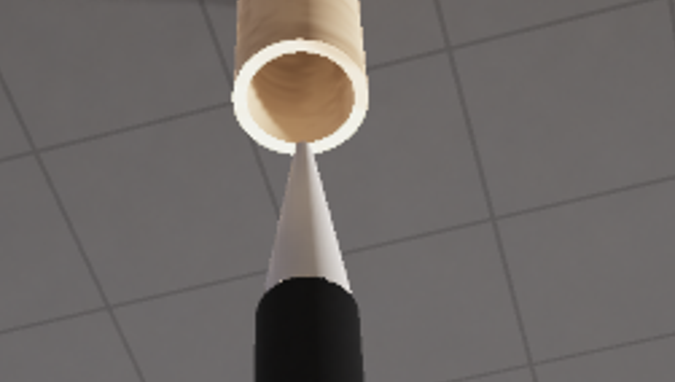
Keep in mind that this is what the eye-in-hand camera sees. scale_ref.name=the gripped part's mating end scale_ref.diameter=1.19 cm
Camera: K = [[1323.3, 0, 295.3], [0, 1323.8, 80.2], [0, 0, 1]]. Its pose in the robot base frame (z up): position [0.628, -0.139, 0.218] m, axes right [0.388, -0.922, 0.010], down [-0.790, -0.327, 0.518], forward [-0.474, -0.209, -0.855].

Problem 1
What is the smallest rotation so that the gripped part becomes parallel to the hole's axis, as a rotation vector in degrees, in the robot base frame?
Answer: [0, 0, 0]

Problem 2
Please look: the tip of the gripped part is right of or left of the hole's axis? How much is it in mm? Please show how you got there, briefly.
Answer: Tip at (303, 147), hole at (300, 98)
Gap along the axis ≈ 6.6 mm
Pushed straight in, it lands at (302, 123)
Its miss has a component of 1.2 px right
Scale that way ≈ 6.53 px/mm
Offset = 1.2 / 6.53 = 0.2 mm
So: Right, 0.2 mm

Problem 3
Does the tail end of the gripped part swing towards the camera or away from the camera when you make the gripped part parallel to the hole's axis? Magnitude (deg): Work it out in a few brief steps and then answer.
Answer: Tip at (303, 147)
30 mm back along its center line: (306, 276)
If it were straight, that would be at (306, 276)
The difference has a component of 0.0 px towards the camera
At about 5.98 px/mm, that's 0.0 / 5.98 = 0.0 mm
Its tail end leans asin(0.0 / 30) = 0° that way
So: 0 degrees

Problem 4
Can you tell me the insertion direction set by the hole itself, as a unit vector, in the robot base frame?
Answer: [0.00, 0.00, -1.00]

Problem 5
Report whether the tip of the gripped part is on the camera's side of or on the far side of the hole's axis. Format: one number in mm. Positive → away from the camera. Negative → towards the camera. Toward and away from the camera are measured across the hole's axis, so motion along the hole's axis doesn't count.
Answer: 4.5

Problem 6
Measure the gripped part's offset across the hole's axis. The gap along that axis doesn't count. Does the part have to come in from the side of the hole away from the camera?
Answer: Yes

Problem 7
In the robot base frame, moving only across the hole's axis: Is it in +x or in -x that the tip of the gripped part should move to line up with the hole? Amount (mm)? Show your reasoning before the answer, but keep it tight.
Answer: Move right ≈ -0.2 mm, along [0.41, -0.91, 0.00]
Move away from the camera ≈ -4.5 mm, along [-0.91, -0.41, 0.00]
x: -0.2 × 0.41 + -4.5 × -0.91 = 4.0 mm
So: +x, 4.0 mm

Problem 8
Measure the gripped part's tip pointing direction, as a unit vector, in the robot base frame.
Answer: [0.00, 0.00, -1.00]
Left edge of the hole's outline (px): (246, 99)
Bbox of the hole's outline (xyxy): [246, 51, 354, 143]
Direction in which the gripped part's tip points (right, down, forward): [-0.01, -0.52, 0.86]
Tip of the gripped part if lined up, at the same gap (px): (301, 122)
